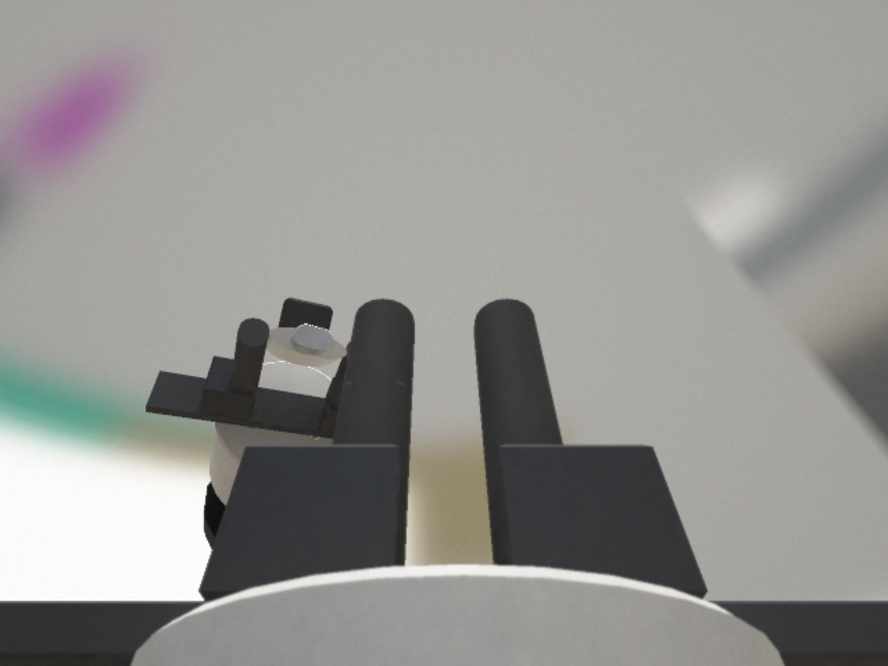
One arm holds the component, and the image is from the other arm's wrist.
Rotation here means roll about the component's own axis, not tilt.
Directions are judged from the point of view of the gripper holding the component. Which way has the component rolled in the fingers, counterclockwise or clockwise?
Counterclockwise
